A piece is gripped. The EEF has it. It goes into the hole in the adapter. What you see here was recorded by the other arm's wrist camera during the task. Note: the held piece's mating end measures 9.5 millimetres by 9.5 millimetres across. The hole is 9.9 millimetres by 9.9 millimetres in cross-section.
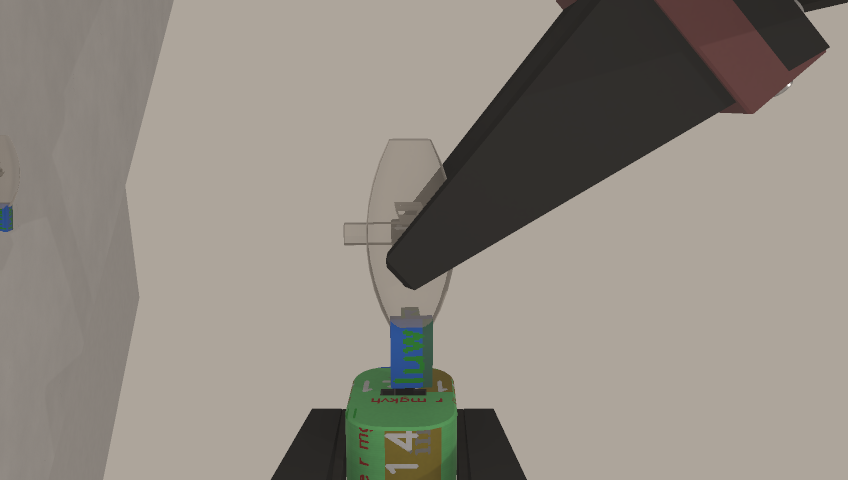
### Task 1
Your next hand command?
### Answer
Roll the piece 4 deg clockwise, as seen from its tail end. Shift the piece 2 mm left and 1 mm away from the camera. Then push it straight in.
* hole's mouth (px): [403, 386]
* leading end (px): [410, 380]
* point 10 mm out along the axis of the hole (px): [403, 345]
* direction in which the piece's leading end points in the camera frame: [0.00, 0.98, 0.19]
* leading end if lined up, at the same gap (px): [403, 379]
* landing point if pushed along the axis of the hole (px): [410, 387]
